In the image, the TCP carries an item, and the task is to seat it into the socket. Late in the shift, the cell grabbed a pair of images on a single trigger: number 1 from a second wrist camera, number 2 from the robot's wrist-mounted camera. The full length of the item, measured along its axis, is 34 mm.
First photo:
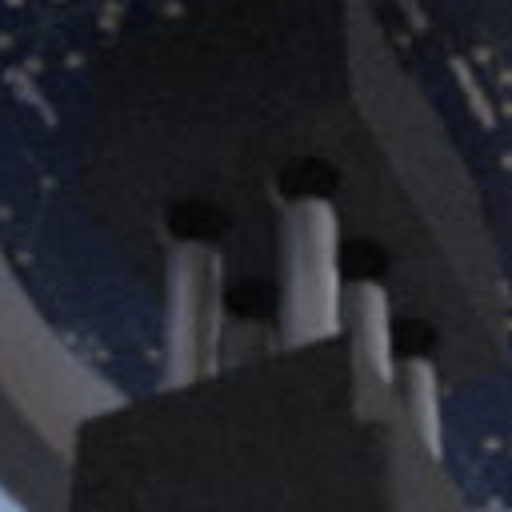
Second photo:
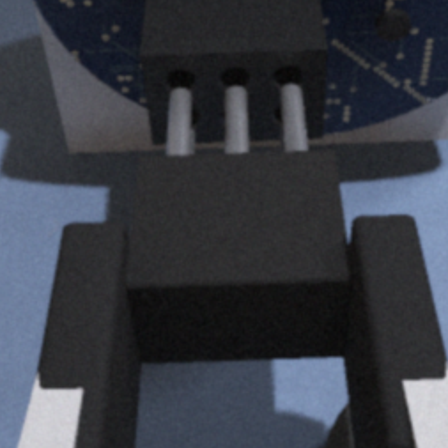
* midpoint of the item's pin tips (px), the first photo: (305, 318)
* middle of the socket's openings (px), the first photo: (304, 286)
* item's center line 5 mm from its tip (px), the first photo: (306, 375)
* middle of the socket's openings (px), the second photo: (235, 99)
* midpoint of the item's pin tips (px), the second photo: (236, 113)
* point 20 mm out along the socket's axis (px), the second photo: (238, 207)
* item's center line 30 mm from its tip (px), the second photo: (240, 295)
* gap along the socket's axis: 0.28 cm
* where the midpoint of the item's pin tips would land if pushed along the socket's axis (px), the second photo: (236, 99)
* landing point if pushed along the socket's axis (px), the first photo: (304, 287)

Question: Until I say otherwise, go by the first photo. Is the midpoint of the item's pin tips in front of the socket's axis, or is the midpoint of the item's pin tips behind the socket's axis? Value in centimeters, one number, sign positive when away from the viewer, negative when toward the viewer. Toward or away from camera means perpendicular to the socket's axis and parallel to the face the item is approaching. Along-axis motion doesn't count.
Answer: +0.01
